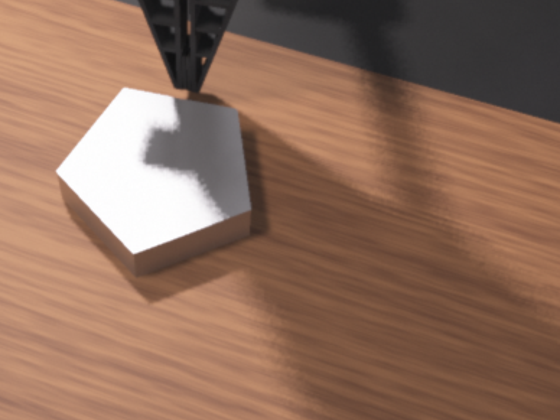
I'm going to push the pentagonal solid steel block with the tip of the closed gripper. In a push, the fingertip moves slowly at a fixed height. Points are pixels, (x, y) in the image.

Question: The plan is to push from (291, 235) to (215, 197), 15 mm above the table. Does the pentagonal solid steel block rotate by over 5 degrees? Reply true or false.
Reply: false
